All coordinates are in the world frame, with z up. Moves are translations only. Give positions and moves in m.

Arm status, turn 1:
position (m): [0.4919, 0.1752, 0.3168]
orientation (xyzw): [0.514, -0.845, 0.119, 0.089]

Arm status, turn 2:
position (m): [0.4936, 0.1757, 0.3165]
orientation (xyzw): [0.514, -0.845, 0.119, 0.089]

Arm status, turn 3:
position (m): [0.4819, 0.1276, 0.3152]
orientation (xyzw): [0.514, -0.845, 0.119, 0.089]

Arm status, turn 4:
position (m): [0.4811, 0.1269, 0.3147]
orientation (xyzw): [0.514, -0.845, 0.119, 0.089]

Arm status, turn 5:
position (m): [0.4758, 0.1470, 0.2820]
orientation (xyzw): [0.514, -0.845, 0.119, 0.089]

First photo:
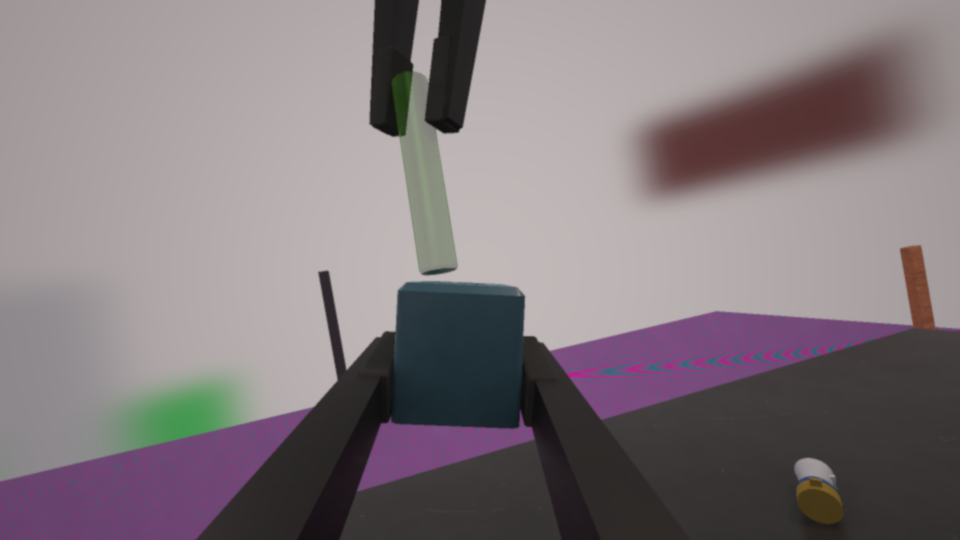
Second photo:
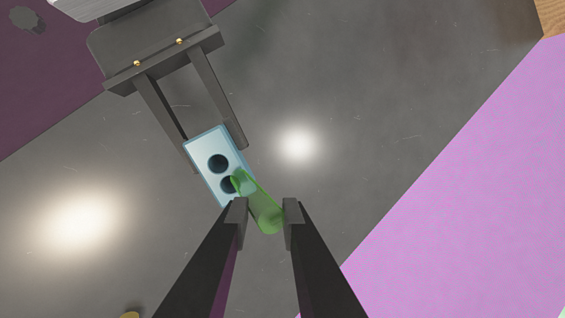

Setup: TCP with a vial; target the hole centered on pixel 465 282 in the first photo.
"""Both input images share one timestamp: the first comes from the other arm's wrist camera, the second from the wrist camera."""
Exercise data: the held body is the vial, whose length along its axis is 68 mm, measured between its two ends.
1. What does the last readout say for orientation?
[0.514, -0.845, 0.119, 0.089]
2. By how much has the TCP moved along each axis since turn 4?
[-0.0053, 0.0201, -0.0327]
